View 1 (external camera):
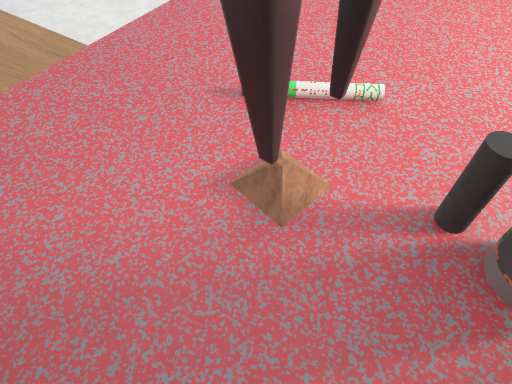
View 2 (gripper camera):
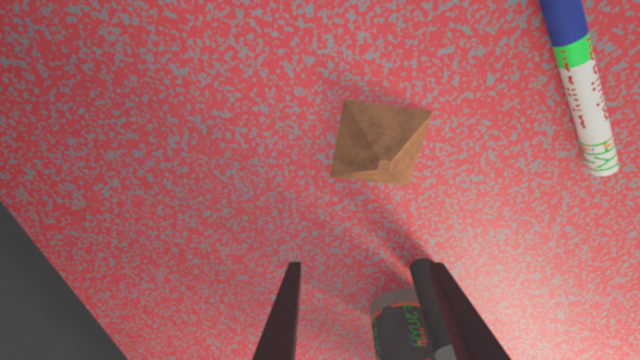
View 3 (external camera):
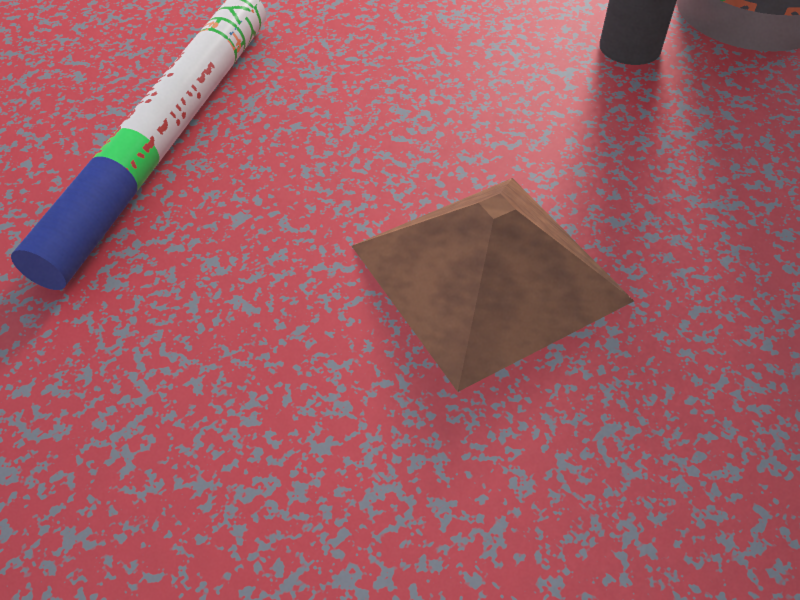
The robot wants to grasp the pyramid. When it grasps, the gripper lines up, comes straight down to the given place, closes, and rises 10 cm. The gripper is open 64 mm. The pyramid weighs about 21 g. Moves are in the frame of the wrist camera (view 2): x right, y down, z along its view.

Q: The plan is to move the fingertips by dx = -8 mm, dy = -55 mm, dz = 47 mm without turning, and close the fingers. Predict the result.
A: A finger hits the pyramid on the way in.

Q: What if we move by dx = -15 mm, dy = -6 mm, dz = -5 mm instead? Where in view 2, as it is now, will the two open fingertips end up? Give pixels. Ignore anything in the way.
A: (270, 256) and (402, 257)

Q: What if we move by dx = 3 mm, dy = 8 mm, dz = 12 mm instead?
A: (308, 275) and (427, 275)
